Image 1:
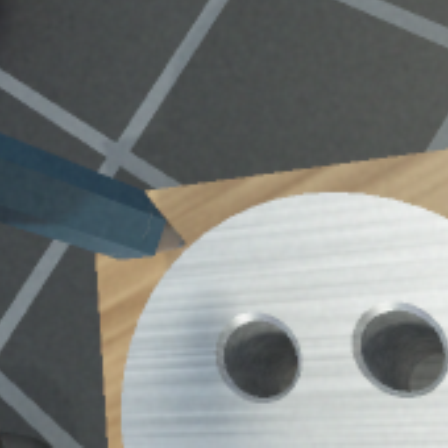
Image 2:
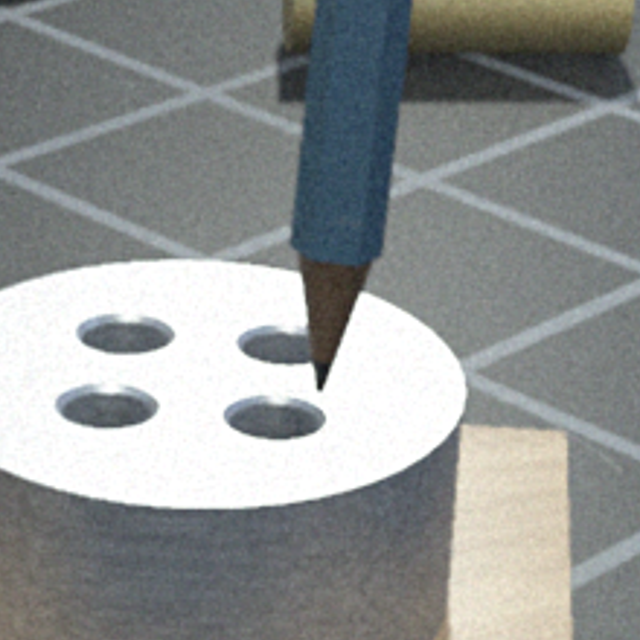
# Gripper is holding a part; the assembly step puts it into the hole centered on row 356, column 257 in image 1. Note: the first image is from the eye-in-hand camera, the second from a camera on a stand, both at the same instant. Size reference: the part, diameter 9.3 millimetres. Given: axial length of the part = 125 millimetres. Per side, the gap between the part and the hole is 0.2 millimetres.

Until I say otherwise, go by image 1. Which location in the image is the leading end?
[182, 243]
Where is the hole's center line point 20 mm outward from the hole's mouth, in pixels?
[199, 315]
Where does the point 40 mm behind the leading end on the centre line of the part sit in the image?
[32, 189]
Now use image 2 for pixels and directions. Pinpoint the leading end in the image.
[319, 392]
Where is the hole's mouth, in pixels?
[274, 417]
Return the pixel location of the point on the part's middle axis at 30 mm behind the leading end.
[353, 100]
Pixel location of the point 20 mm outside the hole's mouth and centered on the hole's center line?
[281, 242]
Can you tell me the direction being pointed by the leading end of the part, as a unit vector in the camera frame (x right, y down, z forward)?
[-0.12, 0.92, 0.36]
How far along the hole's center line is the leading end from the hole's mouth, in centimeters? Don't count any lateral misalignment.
0.96 cm
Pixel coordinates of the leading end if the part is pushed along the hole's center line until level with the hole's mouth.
[315, 476]
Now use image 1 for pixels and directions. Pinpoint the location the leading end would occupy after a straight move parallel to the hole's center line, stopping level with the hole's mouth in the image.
[209, 264]
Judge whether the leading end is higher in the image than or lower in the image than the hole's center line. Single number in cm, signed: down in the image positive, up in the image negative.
-1.31
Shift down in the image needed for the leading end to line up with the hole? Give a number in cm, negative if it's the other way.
1.31
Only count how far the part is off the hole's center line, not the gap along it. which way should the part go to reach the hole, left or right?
right
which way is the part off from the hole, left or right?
left
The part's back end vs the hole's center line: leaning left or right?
Left
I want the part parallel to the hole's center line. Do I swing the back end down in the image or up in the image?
Up
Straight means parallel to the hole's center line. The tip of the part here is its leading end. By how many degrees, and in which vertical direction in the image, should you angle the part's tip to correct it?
8° down
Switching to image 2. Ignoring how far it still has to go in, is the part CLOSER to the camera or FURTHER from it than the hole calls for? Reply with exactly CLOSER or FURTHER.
CLOSER
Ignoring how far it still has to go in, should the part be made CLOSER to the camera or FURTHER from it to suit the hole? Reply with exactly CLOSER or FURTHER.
FURTHER
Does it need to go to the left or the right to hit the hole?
left
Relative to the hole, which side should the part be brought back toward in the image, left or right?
Left
